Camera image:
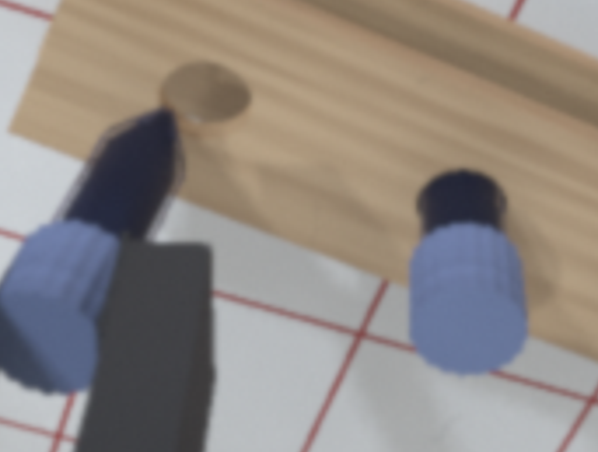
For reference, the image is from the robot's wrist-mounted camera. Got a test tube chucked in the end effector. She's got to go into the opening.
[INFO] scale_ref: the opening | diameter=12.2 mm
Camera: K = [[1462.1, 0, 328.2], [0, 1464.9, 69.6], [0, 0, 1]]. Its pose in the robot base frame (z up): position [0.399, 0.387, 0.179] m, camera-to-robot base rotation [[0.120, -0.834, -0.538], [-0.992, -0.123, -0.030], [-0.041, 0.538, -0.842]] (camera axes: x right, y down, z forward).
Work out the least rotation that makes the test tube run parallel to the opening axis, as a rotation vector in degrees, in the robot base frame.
[9, 0, 0]
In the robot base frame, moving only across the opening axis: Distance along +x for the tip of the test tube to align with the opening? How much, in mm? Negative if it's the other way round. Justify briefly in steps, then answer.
Move right ≈ 4.6 mm, along [-0.11, -0.99, 0.00]
Move farther from the camera ≈ -2.3 mm, along [-0.99, 0.11, 0.00]
x: 4.6 × -0.11 + -2.3 × -0.99 = 1.8 mm
Final answer: 1.8
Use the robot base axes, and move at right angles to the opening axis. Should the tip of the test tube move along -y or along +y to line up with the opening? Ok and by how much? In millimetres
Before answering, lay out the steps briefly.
Move right ≈ 4.6 mm, along [-0.11, -0.99, 0.00]
Move farther from the camera ≈ -2.3 mm, along [-0.99, 0.11, 0.00]
y: 4.6 × -0.99 + -2.3 × 0.11 = -4.8 mm
Final answer: 4.8 mm -y
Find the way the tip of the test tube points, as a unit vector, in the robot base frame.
[0.00, -0.16, -0.99]
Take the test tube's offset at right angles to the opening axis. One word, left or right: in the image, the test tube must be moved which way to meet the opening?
right
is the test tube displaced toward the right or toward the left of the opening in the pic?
toward the left
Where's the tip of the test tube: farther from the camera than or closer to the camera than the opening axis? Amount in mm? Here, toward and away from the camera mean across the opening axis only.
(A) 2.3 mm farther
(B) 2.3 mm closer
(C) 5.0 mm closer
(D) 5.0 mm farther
A
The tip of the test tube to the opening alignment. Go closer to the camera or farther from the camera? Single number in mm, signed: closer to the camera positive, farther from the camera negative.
2.3
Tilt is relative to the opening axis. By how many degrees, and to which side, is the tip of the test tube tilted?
9° to the right
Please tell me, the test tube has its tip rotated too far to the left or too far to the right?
Too far to the right.
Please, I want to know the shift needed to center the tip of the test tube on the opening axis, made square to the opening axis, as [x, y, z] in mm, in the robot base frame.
[1.8, -4.8, 0.0]
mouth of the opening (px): (205, 101)
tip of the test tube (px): (165, 115)
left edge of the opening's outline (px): (159, 91)
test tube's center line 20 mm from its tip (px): (115, 207)
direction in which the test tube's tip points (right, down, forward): [0.20, -0.51, 0.83]
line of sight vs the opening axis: 35 degrees
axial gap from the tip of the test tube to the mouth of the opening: 1.5 mm
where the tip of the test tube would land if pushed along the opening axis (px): (167, 108)
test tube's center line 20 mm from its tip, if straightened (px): (142, 211)
